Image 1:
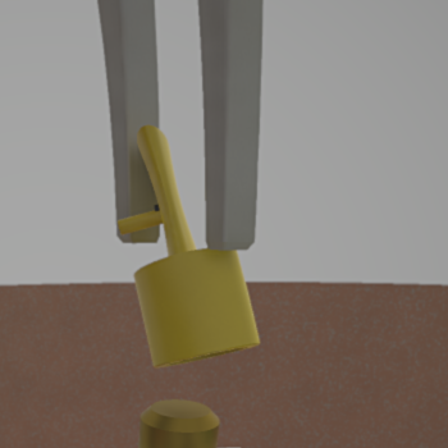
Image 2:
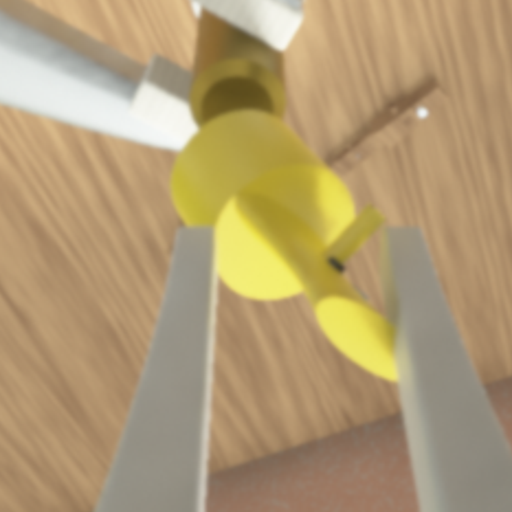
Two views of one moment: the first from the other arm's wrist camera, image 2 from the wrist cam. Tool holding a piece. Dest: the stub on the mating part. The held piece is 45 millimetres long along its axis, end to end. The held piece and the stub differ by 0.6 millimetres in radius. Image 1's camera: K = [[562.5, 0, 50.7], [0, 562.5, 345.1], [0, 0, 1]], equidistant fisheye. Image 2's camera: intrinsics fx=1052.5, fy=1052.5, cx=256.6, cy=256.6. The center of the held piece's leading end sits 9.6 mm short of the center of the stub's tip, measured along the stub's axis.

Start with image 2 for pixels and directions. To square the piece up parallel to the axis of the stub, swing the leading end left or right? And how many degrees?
Right, 22°
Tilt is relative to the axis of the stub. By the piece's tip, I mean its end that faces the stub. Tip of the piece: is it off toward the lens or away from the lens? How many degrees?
Away from the lens, 2°
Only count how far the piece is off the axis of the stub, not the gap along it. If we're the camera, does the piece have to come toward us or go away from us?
toward us
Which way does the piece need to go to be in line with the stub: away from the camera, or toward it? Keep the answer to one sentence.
It needs to go toward the camera.
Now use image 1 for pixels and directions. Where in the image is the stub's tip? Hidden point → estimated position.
[180, 408]
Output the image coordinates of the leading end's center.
[207, 356]
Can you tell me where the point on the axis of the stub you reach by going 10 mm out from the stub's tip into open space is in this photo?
[184, 358]
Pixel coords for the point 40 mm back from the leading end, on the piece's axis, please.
[160, 168]
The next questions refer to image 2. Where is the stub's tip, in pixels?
[237, 109]
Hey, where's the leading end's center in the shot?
[236, 174]
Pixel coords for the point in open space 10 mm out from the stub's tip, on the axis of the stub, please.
[236, 139]
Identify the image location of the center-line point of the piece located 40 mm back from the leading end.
[352, 317]
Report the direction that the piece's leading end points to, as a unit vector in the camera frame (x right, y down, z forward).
[-0.37, -0.50, 0.78]
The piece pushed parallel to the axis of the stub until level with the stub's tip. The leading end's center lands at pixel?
[237, 144]
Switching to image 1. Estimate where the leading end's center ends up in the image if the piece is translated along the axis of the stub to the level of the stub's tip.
[203, 403]
